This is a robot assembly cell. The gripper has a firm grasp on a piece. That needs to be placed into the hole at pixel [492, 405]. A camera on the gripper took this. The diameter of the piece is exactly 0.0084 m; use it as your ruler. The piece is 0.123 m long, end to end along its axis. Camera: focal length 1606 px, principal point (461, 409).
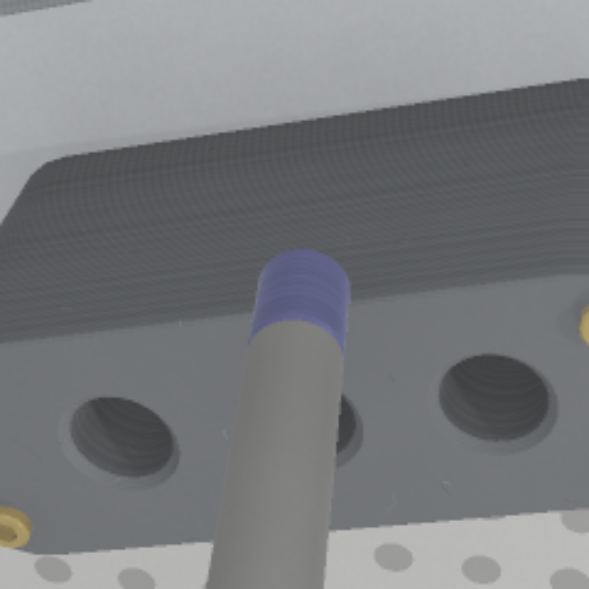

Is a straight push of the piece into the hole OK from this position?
Not yet. Swing the piece's tail end 7° left and 4° to the far side, pivoting on its leading end. Shift the piece 19.9 mm right and 10.3 mm to the far side. Then guide it straight in.

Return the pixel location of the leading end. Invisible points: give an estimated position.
(305, 282)

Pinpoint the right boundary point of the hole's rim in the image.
(546, 418)

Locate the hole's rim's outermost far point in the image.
(480, 445)

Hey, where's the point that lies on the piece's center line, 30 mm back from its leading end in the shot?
(277, 495)

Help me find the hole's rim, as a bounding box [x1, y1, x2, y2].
[437, 361, 548, 447]

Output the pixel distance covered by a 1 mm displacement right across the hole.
10.3

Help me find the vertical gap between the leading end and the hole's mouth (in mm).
1.7 mm

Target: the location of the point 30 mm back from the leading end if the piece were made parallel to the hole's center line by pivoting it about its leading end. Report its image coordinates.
(230, 504)

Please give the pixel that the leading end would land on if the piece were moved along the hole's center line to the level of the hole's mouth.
(308, 271)

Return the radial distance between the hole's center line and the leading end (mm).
22.4 mm
